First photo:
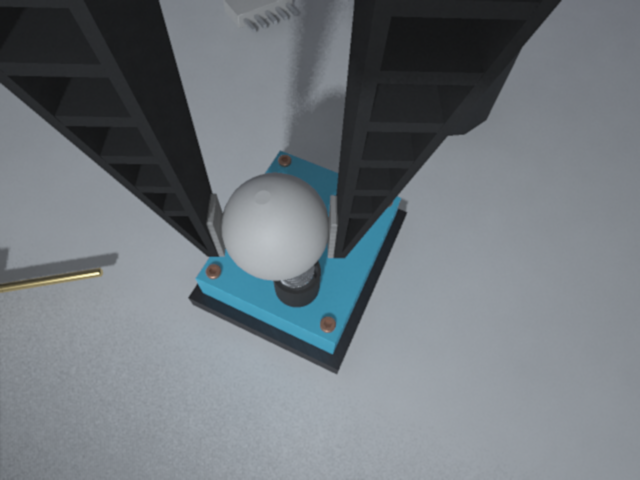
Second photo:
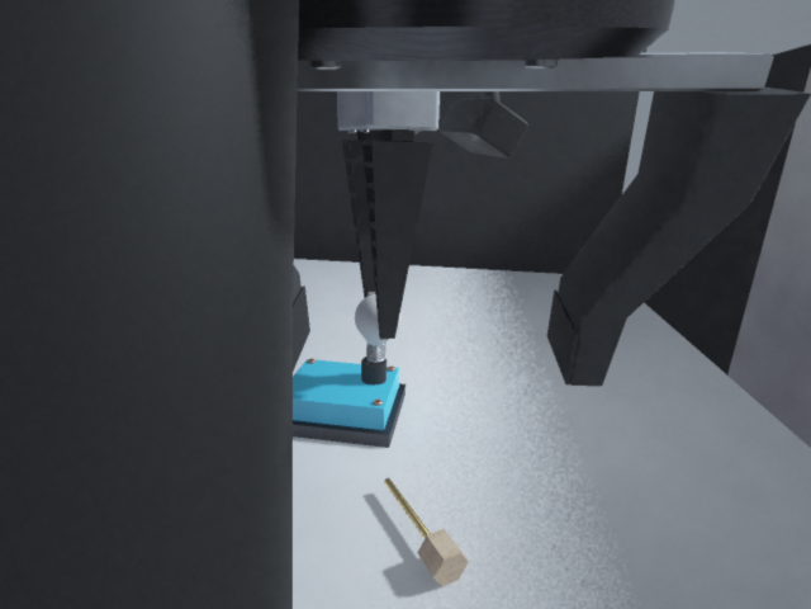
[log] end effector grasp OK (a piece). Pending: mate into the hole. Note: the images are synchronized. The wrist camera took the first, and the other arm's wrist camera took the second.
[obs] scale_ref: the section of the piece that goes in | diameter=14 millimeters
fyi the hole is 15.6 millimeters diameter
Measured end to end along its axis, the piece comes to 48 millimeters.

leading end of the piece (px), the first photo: [296, 270]
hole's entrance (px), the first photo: [296, 270]
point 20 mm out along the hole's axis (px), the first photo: [295, 246]
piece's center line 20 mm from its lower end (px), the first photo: [284, 245]
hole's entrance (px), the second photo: [374, 360]
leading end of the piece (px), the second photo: [375, 357]
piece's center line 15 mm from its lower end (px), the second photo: [376, 339]
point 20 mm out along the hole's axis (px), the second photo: [374, 334]
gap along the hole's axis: 2 mm
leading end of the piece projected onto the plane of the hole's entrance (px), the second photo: [375, 360]
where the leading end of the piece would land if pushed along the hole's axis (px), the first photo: [296, 273]
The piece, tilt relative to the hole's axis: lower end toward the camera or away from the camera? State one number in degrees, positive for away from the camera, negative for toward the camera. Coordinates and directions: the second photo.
9
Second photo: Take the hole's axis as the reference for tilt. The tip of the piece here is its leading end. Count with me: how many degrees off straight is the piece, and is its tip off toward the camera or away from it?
9 degrees, away from the camera.
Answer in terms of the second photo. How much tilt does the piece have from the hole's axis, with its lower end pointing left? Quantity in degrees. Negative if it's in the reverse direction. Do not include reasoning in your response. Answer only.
2
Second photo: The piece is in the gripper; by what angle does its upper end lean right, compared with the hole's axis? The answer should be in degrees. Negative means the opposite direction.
2
